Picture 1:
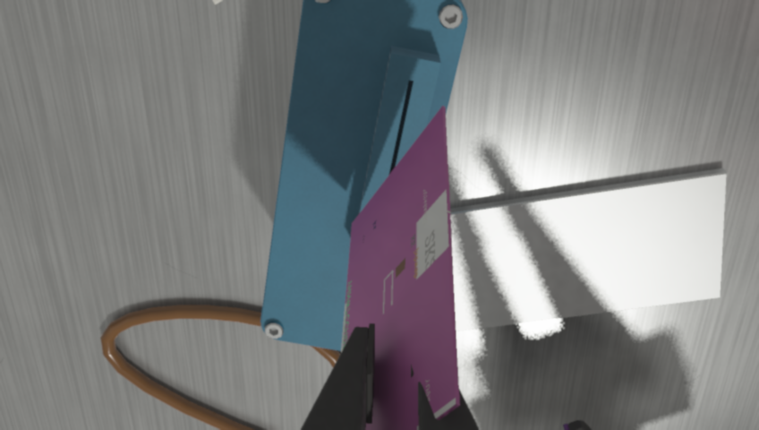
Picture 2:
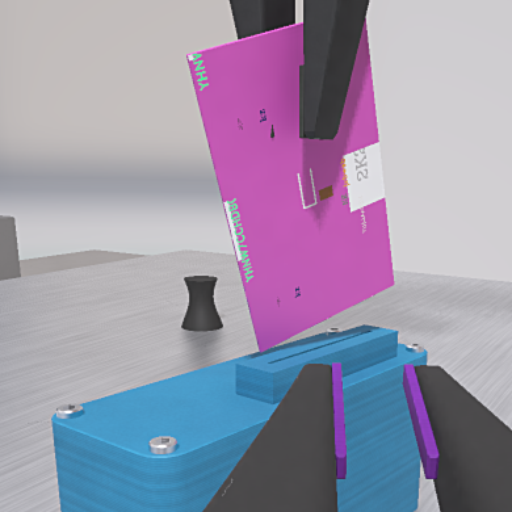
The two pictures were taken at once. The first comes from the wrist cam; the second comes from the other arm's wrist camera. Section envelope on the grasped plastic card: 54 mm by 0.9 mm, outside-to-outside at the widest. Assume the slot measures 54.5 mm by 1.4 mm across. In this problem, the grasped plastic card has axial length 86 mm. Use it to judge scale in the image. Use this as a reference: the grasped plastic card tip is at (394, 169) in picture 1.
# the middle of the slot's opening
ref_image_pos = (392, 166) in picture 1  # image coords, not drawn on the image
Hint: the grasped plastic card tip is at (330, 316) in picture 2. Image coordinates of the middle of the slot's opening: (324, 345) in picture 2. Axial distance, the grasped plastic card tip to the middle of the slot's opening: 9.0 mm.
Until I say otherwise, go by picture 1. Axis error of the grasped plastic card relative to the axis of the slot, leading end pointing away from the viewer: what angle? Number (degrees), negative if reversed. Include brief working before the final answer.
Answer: Leading end at (394, 169)
50 mm back along its center line: (390, 312)
If it were straight, that would be at (393, 256)
The difference has a component of 64.1 px away from the viewer
At about 3.63 px/mm, that's 64.1 / 3.63 = 17.7 mm
Its back end leans asin(17.7 / 50) = 21° that way, so its leading end points toward the viewer
Answer: -21
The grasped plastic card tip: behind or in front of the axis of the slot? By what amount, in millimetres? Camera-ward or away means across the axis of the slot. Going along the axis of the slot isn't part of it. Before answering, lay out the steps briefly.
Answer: Picture 1: leading end at (394, 169), slot at (392, 166)
Picture 2: leading end at (330, 316), slot at (324, 345)
Let g be the gap along the axis, d the offset away from picture 1's camera, and s the offset to the right in picture 1
s ≈ 0.5 mm
In picture 1 it looks 0.9 mm out along the axis: 0.38 g + 0.92 d = 0.9
In picture 2 it looks 9.3 mm out along the axis: 0.97 g - 0.23 d - 0.11 s = 9.3
Solving: g = 9.0 mm, d = -2.7 mm
Answer: 2.7 mm in front
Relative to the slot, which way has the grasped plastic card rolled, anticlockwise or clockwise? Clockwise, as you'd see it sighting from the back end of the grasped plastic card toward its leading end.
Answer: clockwise
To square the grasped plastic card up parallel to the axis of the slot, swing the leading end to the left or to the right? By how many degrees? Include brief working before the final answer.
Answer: Leading end at (394, 169)
50 mm back along its center line: (390, 312)
If it were straight, that would be at (393, 256)
The difference has a component of 1.9 px to the left
At about 4.28 px/mm, that's 1.9 / 4.28 = 0.4 mm
Its back end leans asin(0.4 / 50) = 0° that way
Answer: 0°
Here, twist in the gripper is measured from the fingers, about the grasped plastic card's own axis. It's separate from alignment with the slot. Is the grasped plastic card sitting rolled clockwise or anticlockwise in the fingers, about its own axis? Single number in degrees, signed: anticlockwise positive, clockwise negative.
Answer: -28
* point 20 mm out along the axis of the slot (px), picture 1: (392, 194)
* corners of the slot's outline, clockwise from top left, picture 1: (408, 82), (413, 83), (379, 241), (374, 240)
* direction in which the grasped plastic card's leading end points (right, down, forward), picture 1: [0.04, -0.73, 0.68]
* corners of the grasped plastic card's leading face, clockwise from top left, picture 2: (263, 350), (389, 285), (391, 286), (264, 351)
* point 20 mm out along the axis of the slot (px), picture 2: (325, 284)
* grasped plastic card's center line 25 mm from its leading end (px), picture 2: (318, 246)
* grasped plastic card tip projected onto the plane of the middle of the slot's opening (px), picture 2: (329, 344)
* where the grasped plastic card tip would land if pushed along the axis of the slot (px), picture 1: (394, 158)
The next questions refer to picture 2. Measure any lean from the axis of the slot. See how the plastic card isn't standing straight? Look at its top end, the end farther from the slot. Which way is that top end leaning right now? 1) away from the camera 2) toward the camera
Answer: 2
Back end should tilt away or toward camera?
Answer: away
